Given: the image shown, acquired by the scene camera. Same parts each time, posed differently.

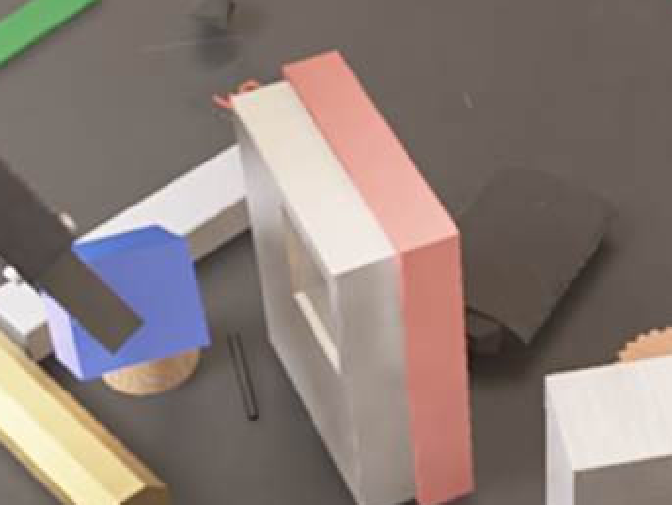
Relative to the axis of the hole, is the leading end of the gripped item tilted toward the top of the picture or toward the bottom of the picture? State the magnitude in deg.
3 degrees down
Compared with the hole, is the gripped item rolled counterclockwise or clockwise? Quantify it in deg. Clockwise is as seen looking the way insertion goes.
30 degrees counterclockwise
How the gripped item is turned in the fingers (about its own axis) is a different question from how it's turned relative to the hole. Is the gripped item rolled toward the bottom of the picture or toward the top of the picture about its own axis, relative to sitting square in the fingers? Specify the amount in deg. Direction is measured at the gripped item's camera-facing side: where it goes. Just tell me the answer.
3 degrees up
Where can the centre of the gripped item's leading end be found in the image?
(182, 282)
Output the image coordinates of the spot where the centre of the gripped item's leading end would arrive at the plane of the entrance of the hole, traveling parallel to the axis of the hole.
(297, 245)
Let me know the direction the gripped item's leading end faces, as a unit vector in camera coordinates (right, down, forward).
[0.88, -0.27, 0.39]

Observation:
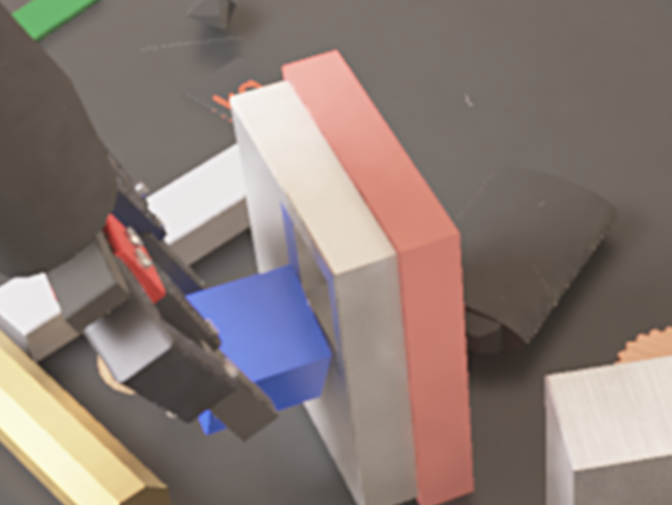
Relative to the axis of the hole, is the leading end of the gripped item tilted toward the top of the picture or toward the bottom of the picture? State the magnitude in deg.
1 degree down
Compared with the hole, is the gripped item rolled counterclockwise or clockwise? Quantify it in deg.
23 degrees clockwise
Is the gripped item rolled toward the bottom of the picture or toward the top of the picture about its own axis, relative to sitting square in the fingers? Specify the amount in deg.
26 degrees down
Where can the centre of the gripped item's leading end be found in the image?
(306, 331)
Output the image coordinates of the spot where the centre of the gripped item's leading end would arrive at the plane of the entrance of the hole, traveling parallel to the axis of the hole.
(316, 328)
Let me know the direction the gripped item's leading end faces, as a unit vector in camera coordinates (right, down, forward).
[0.89, -0.31, 0.33]

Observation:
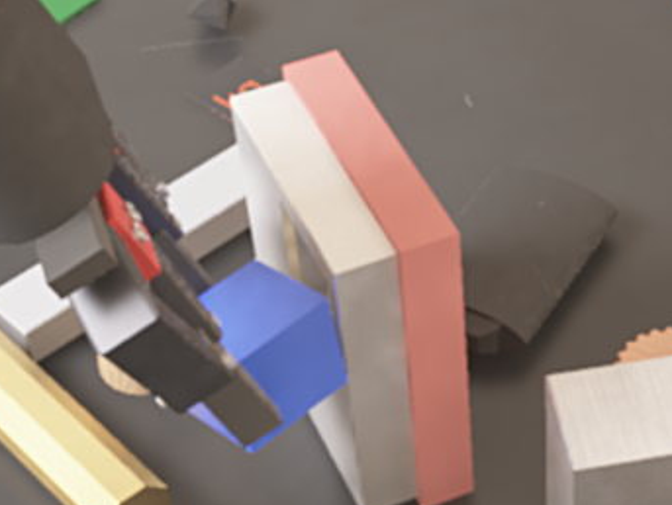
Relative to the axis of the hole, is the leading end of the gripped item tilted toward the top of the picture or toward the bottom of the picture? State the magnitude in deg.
15 degrees up
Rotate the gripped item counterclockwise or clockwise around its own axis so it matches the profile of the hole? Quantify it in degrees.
8 degrees clockwise
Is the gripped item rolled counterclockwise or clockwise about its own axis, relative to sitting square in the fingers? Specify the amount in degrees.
1 degree clockwise
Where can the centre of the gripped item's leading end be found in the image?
(302, 320)
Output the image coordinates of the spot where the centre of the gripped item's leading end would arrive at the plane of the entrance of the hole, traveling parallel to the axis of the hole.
(324, 312)
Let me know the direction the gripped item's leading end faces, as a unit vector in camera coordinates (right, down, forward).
[0.69, -0.54, 0.49]

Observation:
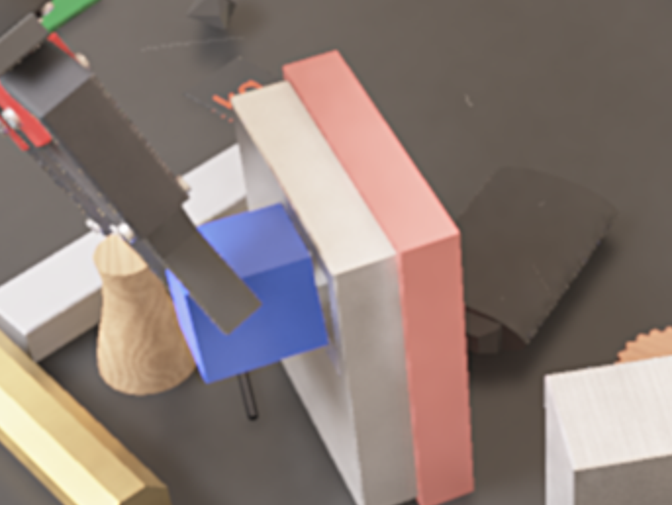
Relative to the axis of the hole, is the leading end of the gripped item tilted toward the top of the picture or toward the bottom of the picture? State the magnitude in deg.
1 degree down
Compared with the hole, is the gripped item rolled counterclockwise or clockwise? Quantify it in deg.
9 degrees counterclockwise
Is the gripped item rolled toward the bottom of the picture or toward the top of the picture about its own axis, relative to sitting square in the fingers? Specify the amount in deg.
29 degrees down
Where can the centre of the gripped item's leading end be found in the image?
(304, 273)
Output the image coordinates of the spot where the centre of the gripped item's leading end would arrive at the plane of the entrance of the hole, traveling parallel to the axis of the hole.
(308, 271)
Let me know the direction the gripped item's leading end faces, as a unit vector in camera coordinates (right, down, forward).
[0.92, -0.30, 0.24]

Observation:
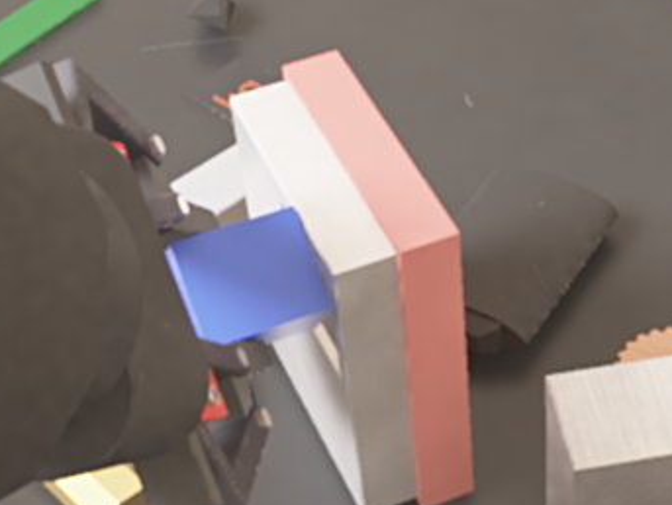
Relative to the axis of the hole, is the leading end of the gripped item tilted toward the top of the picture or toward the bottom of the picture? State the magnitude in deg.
0 degrees
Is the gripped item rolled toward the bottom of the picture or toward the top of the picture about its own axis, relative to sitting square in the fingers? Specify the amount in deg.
2 degrees up
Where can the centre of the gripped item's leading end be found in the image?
(305, 267)
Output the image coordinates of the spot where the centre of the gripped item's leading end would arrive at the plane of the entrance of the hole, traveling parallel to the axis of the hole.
(307, 267)
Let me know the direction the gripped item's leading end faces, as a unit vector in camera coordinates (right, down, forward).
[0.90, -0.32, 0.28]

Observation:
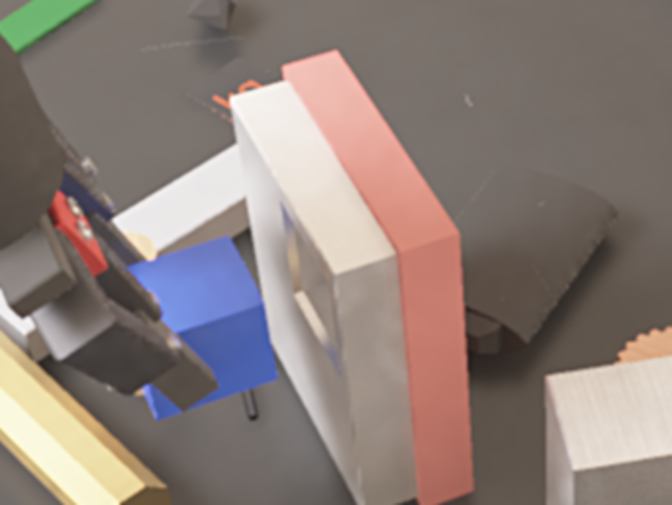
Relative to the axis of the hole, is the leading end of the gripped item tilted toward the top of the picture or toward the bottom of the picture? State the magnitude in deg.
0 degrees
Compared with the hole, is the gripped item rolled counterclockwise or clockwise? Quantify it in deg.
0 degrees
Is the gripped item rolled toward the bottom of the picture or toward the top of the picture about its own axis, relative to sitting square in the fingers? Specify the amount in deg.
0 degrees
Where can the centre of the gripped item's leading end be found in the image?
(253, 307)
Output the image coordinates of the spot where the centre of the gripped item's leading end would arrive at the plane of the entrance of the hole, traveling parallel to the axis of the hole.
(310, 288)
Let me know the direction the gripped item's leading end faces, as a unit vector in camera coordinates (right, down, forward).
[0.90, -0.32, 0.28]

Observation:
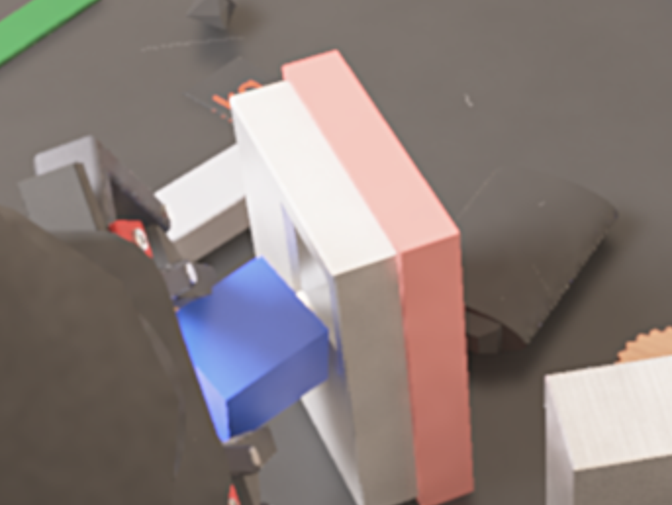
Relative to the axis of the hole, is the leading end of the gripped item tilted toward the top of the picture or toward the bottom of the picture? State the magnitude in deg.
15 degrees up
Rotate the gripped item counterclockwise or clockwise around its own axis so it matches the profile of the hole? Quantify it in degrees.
17 degrees counterclockwise
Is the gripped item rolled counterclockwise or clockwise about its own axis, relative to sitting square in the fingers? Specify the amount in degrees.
27 degrees counterclockwise
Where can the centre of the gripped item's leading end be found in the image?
(295, 318)
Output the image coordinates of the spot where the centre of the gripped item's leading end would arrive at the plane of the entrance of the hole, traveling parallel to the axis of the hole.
(313, 312)
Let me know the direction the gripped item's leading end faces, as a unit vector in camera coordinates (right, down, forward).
[0.75, -0.54, 0.38]

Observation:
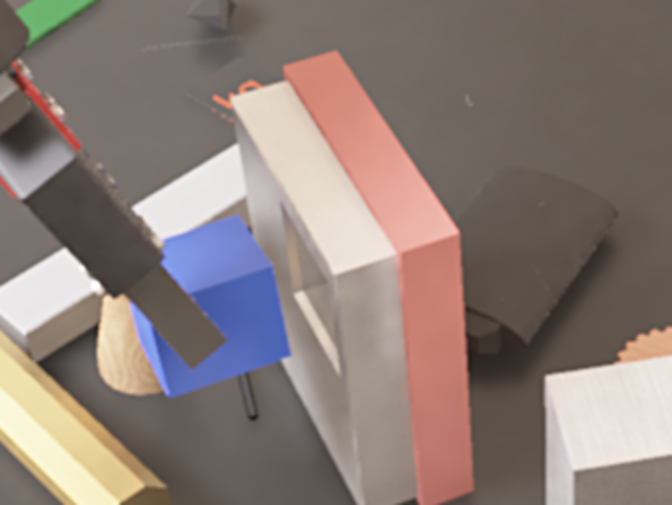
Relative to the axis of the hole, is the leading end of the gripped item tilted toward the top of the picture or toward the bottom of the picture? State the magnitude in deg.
0 degrees
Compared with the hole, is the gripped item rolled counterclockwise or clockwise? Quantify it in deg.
10 degrees counterclockwise
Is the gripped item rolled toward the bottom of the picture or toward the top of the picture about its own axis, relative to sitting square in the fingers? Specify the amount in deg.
13 degrees down
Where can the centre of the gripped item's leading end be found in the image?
(264, 284)
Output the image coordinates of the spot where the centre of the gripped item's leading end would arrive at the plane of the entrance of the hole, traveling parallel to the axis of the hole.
(308, 270)
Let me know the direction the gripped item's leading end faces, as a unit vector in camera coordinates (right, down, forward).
[0.90, -0.32, 0.28]
